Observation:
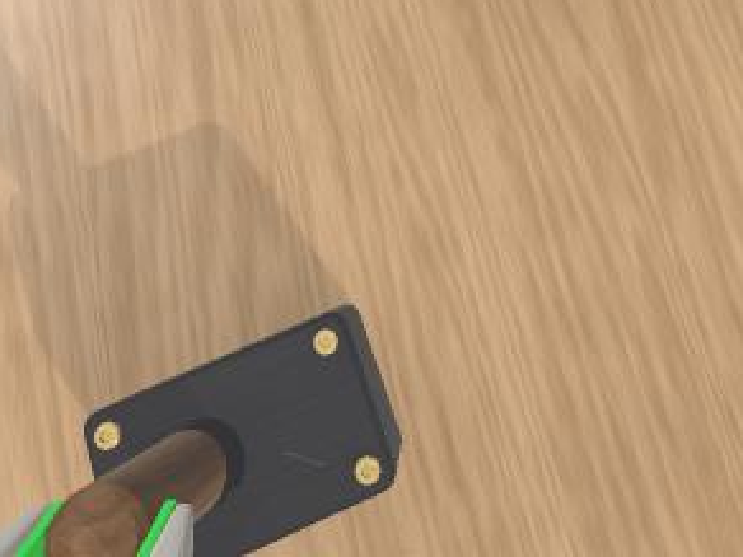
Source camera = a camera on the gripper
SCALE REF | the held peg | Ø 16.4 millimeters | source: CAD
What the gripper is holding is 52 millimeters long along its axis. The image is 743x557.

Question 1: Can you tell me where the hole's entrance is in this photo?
(202, 465)
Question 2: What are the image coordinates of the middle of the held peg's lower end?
(189, 472)
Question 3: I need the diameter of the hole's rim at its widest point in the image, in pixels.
98 px
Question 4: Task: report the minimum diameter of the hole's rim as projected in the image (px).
84 px
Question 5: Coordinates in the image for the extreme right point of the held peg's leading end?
(221, 472)
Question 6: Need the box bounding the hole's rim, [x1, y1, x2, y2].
[159, 417, 245, 514]
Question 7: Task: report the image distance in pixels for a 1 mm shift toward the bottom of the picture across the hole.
5.3
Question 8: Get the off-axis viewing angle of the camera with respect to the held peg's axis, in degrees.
18 degrees
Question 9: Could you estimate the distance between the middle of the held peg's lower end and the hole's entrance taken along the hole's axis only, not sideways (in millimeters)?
3.9 mm
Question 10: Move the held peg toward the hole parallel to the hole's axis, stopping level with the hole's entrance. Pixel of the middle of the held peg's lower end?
(193, 468)
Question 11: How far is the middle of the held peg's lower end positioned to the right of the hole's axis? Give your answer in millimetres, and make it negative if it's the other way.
-1.8
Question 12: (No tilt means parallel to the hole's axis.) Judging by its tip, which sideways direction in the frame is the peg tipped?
Right
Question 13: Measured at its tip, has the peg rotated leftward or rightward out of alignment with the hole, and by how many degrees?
Rightward, 2°
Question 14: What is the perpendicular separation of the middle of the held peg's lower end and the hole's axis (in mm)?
1.9 mm
